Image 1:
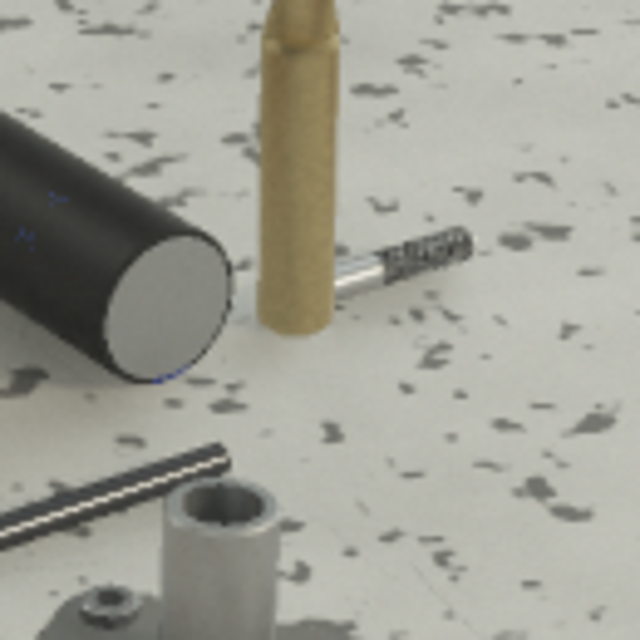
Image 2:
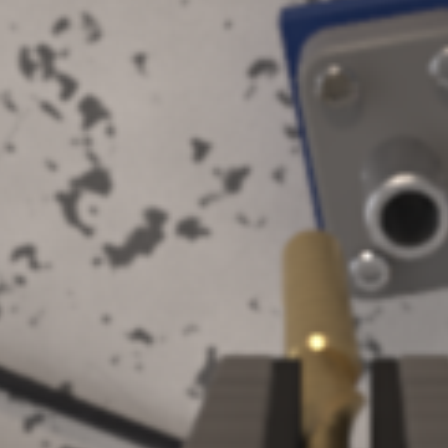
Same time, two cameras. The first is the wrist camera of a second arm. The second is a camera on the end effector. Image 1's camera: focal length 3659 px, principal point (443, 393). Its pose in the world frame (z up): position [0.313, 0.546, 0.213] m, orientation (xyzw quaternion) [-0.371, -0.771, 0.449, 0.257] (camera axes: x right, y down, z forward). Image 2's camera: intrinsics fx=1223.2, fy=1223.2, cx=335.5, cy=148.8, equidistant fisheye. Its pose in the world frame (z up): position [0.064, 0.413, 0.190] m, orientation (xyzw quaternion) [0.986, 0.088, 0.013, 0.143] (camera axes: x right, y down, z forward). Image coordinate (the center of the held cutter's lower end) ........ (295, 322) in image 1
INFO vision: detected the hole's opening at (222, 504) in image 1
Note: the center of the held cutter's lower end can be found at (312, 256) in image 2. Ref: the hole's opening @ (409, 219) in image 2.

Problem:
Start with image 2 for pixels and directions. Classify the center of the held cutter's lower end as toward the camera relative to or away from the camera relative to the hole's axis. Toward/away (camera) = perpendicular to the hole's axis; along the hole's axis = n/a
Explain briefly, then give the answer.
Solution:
Image 2: leading end at (312, 256), hole at (409, 219)
Image 1: leading end at (295, 322), hole at (222, 504)
Let g be the gap along the axis, d the offset away from image 2's camera, and s the offset to the right in image 2
s ≈ -11.9 mm
In image 2 it looks 2.4 mm out along the axis: 0.34 g + 0.93 d + 0.11 s = 2.4
In image 1 it looks 17.2 mm out along the axis: 0.87 g + 0.2 d - 0.45 s = 17.2
Solving: g = 13.9 mm, d = -1.1 mm
Answer: toward
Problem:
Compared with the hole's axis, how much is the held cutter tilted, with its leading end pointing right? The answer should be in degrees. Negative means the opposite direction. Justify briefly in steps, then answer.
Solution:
Leading end at (312, 256)
30 mm back along its center line: (324, 376)
If it were straight, that would be at (306, 375)
The difference has a component of 17.3 px right
At about 10.9 px/mm, that's 17.3 / 10.9 = 1.6 mm
Its tail end leans asin(1.6 / 30) = 3° that way, so its leading end points left
Answer: -3
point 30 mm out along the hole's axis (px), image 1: (234, 210)
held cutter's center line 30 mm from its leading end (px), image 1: (300, 29)
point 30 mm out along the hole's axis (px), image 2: (426, 317)
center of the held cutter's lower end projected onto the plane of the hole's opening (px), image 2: (314, 215)
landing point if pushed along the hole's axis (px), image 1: (288, 453)
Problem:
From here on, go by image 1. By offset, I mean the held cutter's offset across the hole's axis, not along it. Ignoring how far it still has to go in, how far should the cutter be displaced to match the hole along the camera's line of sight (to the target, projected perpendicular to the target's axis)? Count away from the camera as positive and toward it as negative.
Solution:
-10.4 mm
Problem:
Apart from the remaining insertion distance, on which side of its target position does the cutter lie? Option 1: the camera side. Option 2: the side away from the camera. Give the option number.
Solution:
2
